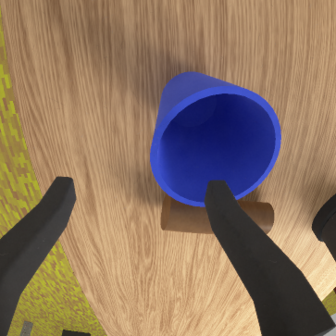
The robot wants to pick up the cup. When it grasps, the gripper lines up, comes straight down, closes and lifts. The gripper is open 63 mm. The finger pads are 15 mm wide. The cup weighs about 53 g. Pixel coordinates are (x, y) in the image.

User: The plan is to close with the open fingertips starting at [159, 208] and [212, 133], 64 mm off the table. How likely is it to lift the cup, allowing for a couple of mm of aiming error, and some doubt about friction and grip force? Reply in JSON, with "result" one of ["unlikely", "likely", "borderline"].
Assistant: {"result": "likely"}
